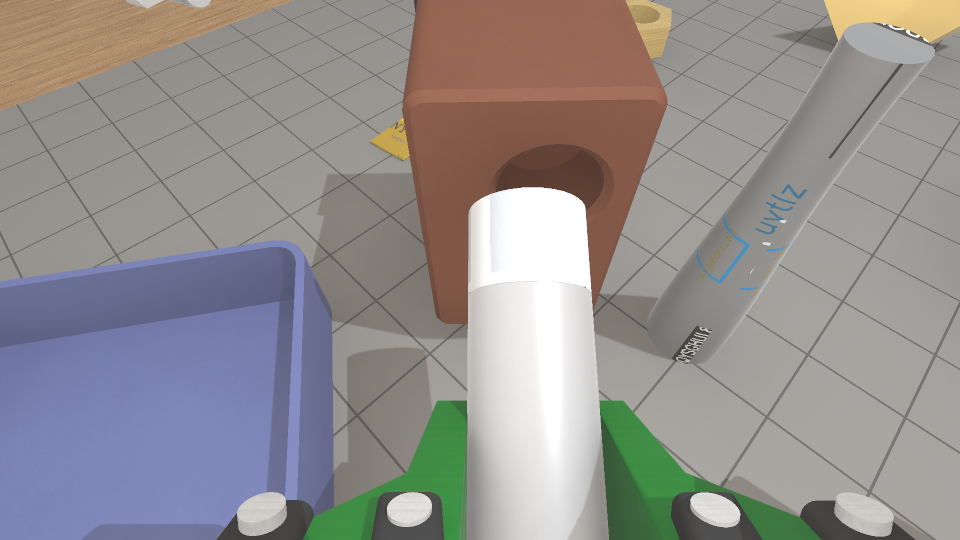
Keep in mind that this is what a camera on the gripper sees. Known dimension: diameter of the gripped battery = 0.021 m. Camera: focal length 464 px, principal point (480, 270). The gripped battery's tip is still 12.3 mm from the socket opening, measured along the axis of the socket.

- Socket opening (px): (550, 194)
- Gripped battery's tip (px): (526, 212)
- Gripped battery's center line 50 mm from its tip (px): (535, 517)
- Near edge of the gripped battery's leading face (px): (519, 186)
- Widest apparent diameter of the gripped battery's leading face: 116 px
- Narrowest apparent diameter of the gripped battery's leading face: 47 px
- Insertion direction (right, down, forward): [-0.01, -0.81, 0.59]
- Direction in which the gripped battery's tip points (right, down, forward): [0.00, -0.96, 0.29]
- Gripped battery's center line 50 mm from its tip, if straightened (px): (557, 522)
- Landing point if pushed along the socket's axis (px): (521, 166)

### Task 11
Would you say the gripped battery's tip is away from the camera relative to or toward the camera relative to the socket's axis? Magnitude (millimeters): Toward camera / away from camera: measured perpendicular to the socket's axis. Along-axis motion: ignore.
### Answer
Toward, 8.8 mm

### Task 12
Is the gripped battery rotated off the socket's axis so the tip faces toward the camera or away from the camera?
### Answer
Toward

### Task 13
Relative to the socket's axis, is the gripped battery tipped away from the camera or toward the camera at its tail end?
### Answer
Away

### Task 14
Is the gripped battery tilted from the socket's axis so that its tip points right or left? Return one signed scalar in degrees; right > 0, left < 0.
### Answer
4

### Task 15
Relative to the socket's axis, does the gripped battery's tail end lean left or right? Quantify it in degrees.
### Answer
Left, 4 degrees
